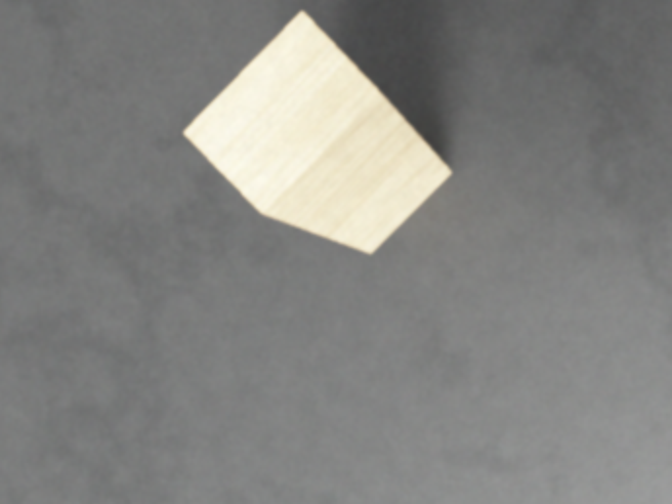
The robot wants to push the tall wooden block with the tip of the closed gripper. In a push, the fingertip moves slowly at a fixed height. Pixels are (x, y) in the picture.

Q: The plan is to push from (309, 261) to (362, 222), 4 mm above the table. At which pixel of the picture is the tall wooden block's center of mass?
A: (343, 156)

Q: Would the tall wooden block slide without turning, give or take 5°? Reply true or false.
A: false
